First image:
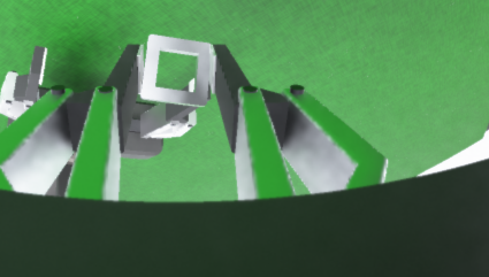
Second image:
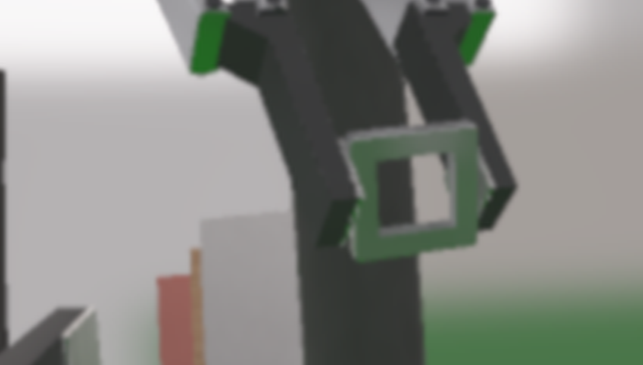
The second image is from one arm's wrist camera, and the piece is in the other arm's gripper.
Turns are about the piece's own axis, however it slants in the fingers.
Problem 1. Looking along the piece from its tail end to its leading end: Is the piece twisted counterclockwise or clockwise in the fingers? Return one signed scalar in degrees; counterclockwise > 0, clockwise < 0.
-6
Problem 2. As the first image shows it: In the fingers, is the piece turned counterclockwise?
No
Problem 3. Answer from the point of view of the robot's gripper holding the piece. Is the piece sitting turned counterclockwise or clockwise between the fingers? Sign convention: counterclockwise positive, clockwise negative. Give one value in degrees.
-6
